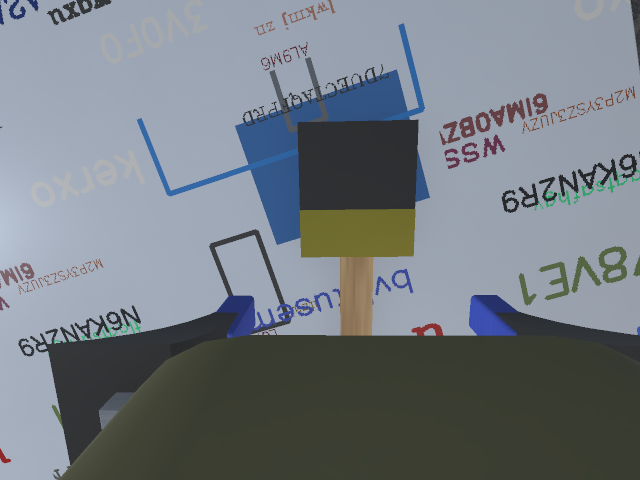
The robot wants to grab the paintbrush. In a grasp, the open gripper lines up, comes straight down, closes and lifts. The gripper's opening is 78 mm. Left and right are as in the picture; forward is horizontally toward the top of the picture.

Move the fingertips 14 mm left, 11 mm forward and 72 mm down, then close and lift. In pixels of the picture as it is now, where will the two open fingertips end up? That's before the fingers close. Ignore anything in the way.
(257, 241) and (396, 240)

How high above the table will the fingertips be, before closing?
6 mm

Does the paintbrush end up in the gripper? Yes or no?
No
